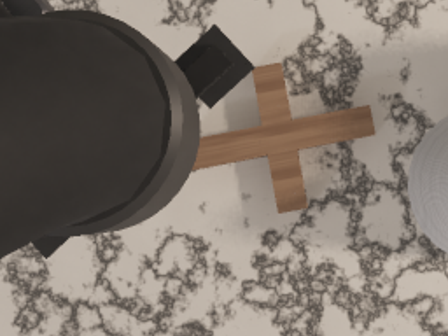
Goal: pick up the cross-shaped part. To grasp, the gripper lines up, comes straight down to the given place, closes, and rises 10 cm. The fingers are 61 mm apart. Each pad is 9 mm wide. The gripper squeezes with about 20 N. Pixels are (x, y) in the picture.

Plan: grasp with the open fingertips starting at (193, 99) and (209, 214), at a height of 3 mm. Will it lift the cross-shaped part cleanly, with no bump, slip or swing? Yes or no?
Yes
